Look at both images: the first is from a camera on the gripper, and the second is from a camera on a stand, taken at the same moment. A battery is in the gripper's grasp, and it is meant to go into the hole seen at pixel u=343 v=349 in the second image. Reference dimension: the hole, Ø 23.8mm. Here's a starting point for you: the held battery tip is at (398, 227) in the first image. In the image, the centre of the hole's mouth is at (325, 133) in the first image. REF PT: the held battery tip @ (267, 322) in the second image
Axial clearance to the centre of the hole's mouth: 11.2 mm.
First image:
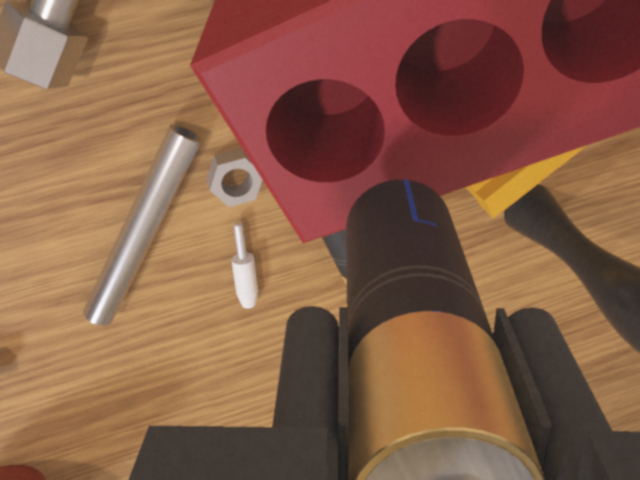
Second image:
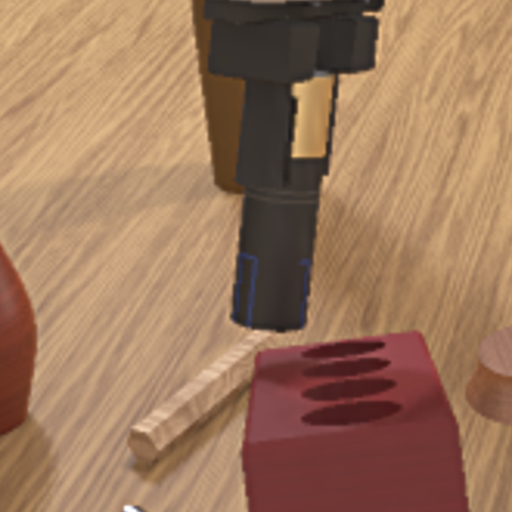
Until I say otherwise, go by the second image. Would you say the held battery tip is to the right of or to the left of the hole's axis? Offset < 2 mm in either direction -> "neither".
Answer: Left
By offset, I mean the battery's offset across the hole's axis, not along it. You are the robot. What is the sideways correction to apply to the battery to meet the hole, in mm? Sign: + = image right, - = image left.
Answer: +20 mm
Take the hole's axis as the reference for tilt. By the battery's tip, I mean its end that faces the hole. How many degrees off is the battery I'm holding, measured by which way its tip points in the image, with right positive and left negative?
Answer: -13.0°
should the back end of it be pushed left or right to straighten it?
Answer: left
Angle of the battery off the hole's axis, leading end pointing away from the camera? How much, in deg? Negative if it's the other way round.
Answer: 5.9
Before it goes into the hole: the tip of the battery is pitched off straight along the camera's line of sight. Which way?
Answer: Away from the lens
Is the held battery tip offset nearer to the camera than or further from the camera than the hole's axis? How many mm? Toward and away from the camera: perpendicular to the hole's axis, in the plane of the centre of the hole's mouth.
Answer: 7 mm nearer
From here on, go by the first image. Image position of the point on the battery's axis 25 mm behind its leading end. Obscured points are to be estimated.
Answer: (409, 291)
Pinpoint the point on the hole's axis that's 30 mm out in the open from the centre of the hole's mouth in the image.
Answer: (322, 229)
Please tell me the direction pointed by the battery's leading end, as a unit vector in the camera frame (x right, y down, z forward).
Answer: [0.03, -0.44, 0.90]
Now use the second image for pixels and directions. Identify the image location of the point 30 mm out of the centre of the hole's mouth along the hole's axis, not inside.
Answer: (330, 242)
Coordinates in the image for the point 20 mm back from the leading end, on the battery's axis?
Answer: (275, 251)
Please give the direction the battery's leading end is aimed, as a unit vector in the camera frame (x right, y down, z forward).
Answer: [-0.11, 0.99, 0.06]
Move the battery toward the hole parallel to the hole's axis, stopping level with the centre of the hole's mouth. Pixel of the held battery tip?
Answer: (272, 363)
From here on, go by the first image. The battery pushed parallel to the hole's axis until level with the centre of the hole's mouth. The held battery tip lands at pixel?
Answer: (394, 194)
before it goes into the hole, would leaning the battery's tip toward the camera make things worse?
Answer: no
